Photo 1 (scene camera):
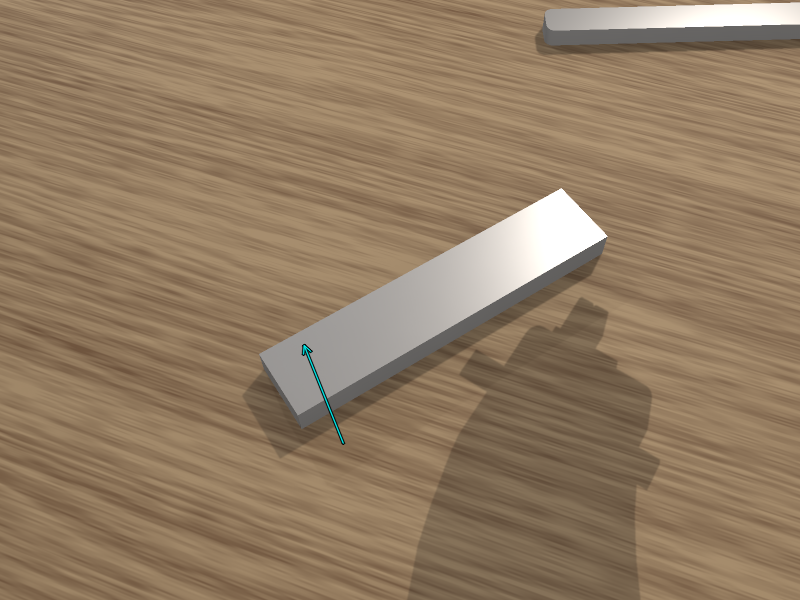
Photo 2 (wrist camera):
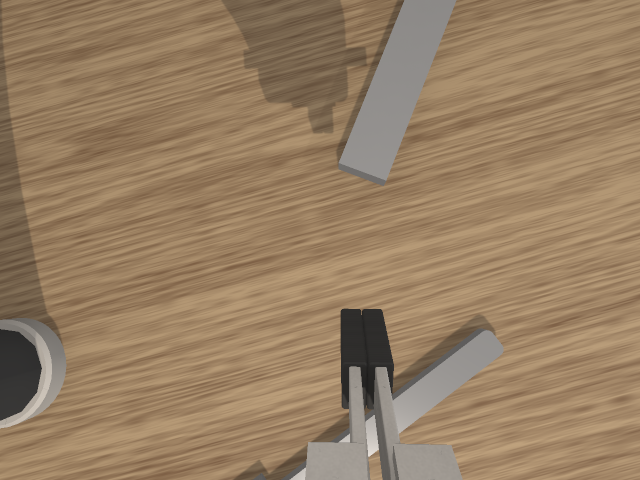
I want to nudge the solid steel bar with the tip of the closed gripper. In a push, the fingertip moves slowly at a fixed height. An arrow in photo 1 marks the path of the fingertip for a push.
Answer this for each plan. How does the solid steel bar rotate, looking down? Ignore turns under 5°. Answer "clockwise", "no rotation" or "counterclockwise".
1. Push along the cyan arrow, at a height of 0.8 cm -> clockwise
